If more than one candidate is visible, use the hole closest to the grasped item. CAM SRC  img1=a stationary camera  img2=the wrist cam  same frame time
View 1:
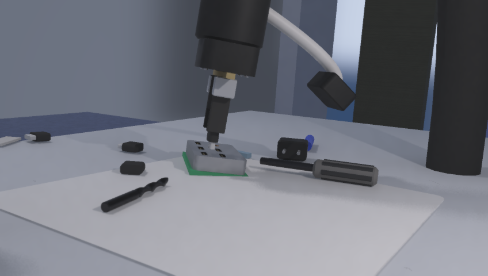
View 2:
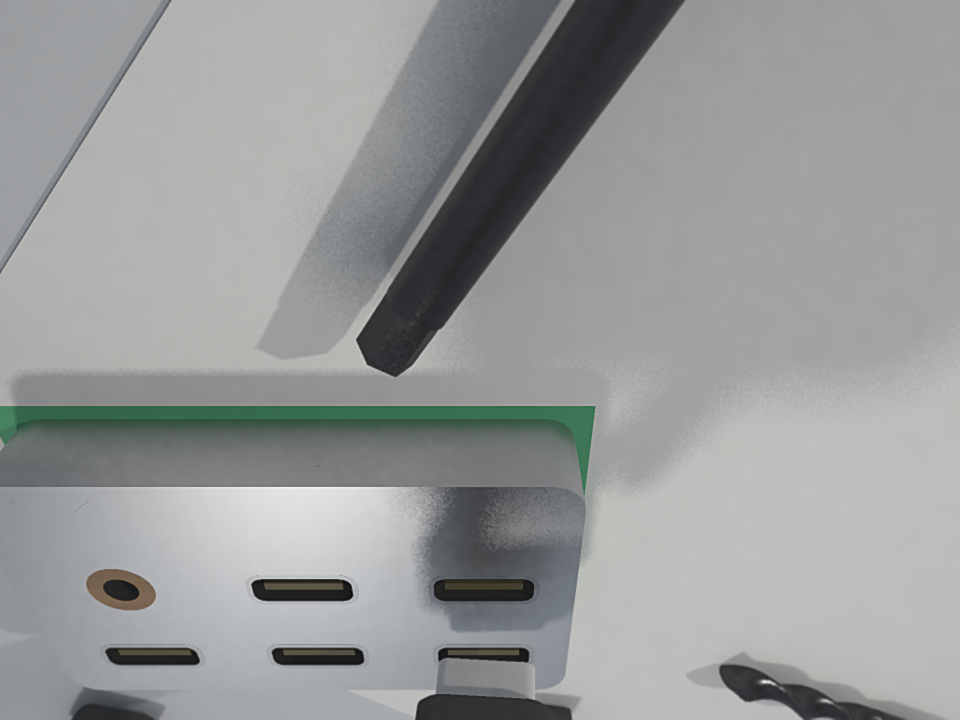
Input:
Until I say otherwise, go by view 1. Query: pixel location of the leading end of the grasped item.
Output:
[211, 148]

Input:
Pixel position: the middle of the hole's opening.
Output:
[204, 153]

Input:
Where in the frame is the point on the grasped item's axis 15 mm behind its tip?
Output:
[212, 135]

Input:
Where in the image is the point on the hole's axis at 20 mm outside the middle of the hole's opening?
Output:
[206, 135]

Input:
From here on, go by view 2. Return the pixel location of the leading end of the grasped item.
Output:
[486, 668]

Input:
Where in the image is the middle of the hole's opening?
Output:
[483, 656]

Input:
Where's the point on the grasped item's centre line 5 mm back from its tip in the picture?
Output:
[485, 695]

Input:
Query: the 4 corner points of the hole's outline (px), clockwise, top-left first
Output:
[437, 647], [530, 647], [528, 665], [438, 665]

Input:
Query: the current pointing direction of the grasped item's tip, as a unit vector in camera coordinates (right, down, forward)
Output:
[0.06, -0.58, 0.81]

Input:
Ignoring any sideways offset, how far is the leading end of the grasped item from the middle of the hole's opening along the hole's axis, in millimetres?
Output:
7 mm

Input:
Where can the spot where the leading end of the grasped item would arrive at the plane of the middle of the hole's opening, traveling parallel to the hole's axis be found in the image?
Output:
[486, 635]

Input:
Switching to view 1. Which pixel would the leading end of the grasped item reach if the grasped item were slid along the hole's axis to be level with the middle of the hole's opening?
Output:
[210, 154]

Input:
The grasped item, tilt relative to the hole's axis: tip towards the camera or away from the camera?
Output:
Towards

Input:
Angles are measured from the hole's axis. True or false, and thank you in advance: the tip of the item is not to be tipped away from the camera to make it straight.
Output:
False

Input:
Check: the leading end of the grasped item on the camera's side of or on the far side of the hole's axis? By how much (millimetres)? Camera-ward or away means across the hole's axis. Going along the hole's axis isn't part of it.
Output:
Far side, 1 mm

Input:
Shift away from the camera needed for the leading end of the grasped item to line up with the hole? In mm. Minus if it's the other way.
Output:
-1

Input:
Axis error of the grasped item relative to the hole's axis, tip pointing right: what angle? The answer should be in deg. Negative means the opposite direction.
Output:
0

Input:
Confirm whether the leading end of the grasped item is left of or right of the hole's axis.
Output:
Right

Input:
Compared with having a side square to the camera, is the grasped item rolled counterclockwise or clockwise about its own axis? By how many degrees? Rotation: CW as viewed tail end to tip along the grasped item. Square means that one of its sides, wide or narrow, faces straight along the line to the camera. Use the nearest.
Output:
Can't tell exactly from this view: somewhere between 0 degrees and 30 degrees counterclockwise. A closer look or another angle would help.

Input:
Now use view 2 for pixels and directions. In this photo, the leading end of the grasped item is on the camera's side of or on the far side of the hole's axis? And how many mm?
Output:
Camera's side, 7 mm
